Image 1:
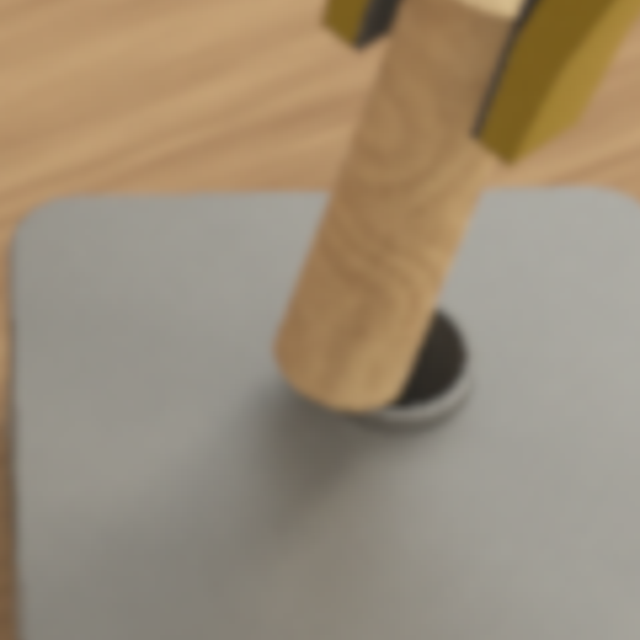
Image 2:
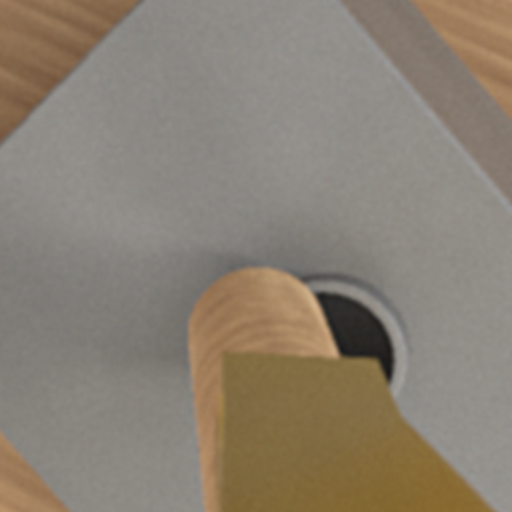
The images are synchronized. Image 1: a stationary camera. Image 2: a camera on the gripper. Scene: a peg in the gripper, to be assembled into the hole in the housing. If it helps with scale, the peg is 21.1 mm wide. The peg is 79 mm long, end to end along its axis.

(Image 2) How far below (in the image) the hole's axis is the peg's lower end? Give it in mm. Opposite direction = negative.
-4.4
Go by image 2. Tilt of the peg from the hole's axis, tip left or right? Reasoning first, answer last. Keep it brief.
Tip at (255, 332)
10 mm back along its center line: (261, 354)
If it were straight, that would be at (239, 353)
The difference has a component of 20.9 px right
At about 6.58 px/mm, that's 20.9 / 6.58 = 3.2 mm
Its rear end leans asin(3.2 / 10) = 19° that way, so its tip points left
So: Left
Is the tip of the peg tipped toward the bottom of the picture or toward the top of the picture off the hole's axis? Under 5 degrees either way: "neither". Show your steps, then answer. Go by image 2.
Tip at (255, 332)
10 mm back along its center line: (261, 354)
If it were straight, that would be at (239, 353)
The difference has a component of 0.6 px toward the bottom of the picture
At about 6.32 px/mm, that's 0.6 / 6.32 = 0.1 mm
Its rear end leans asin(0.1 / 10) = 1° that way, so its tip points toward the top of the picture
So: neither
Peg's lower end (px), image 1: (337, 361)
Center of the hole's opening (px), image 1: (399, 352)
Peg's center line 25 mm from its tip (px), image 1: (384, 244)
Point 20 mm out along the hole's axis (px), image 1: (411, 279)
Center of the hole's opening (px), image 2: (326, 357)
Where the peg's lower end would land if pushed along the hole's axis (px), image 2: (262, 324)
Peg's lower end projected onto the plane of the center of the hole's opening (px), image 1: (335, 376)
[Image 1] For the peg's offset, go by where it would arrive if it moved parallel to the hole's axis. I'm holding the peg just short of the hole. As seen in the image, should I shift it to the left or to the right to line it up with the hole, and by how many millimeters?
To the right, 9.3 mm
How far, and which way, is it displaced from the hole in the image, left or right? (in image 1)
9.3 mm left
